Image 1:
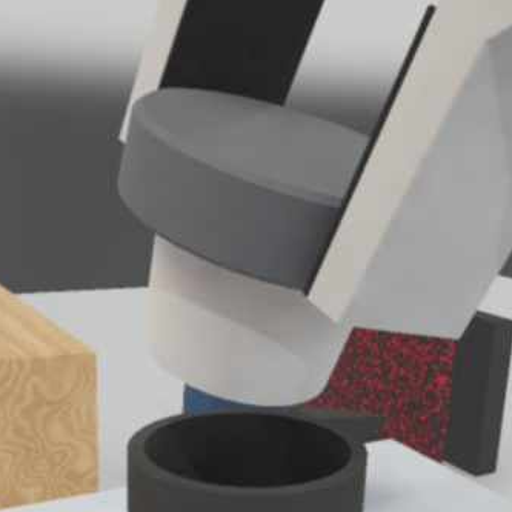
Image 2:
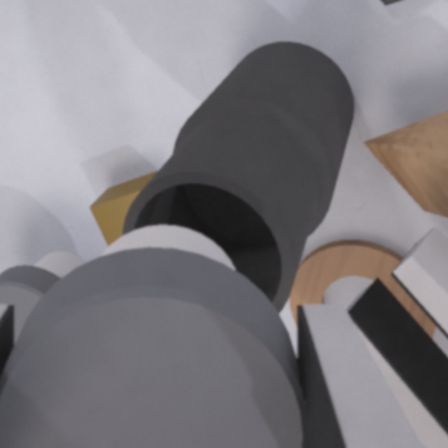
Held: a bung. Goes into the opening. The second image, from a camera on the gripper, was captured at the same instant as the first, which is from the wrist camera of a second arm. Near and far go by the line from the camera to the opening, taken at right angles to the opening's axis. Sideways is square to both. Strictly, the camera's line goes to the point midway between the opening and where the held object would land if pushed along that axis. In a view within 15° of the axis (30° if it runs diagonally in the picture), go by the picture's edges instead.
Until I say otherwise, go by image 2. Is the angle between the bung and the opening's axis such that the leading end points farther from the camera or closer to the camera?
farther

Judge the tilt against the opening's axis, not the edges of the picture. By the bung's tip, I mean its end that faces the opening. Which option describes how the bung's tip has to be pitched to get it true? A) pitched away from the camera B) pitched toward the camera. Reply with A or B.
B

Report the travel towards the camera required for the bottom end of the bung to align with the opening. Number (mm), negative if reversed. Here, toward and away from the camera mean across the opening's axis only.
+2

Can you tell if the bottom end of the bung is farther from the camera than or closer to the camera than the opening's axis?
farther

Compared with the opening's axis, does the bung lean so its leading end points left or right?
left

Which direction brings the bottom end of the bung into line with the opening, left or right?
right

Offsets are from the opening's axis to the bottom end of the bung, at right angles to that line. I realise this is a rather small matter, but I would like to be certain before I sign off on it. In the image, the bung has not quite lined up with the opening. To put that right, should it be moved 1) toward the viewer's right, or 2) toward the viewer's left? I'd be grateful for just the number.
1
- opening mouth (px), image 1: (248, 445)
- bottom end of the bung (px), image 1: (236, 353)
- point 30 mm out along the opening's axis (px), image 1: (255, 260)
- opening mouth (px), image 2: (204, 256)
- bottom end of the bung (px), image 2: (164, 298)
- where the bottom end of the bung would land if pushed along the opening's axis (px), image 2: (189, 255)
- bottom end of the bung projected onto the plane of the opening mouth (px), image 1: (234, 439)

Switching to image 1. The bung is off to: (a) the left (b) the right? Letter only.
a

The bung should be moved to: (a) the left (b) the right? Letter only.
b
